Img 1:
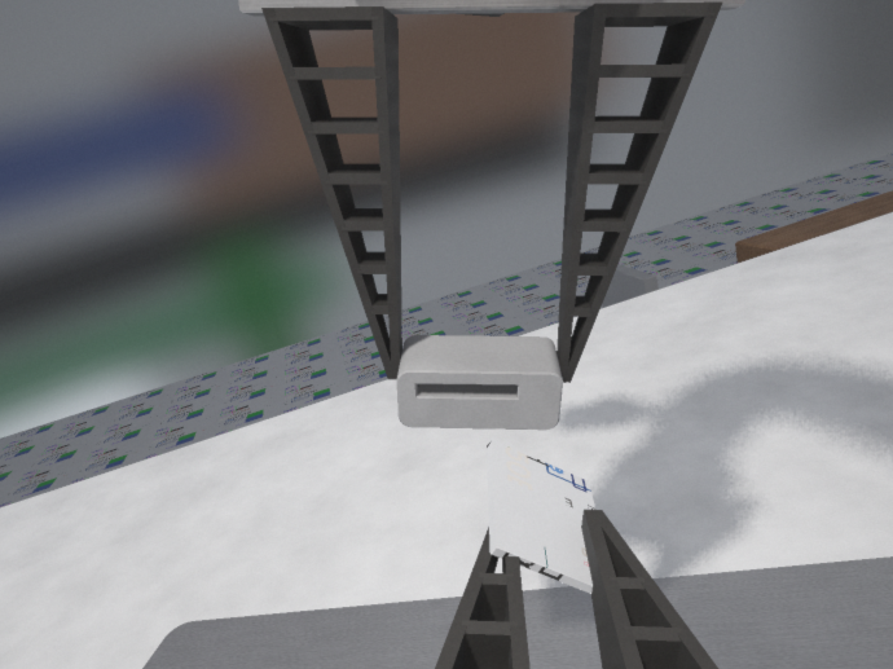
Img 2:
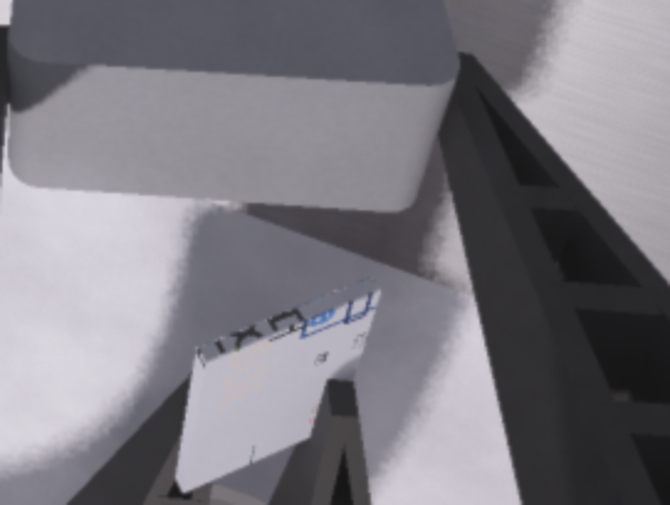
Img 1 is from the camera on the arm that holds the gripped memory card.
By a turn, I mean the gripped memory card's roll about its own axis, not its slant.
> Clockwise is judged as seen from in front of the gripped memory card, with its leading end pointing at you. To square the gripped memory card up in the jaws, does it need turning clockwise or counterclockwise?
Clockwise

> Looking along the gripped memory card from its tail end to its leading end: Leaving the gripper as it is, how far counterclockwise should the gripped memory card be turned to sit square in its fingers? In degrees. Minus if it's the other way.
27
